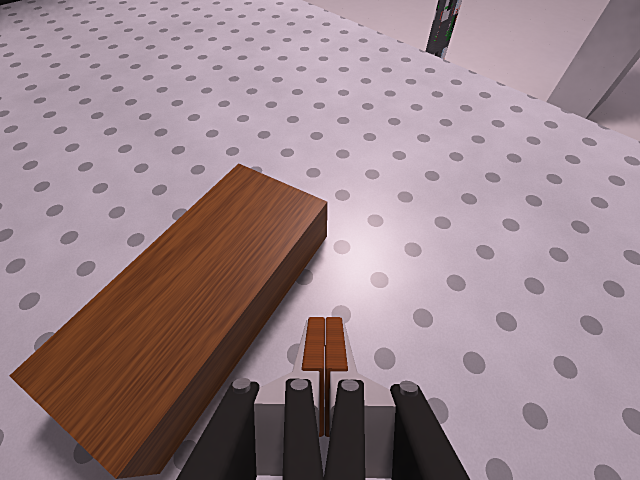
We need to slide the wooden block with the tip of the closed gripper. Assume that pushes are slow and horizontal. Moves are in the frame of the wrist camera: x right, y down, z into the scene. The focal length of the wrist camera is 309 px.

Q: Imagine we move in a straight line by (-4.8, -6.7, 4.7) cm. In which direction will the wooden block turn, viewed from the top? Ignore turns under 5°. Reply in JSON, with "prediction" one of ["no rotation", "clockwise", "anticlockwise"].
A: {"prediction": "anticlockwise"}

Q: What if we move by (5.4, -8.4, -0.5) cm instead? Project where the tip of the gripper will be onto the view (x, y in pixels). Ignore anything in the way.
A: (461, 137)

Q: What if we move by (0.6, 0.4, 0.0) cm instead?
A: (339, 355)

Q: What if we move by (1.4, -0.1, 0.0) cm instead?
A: (358, 342)
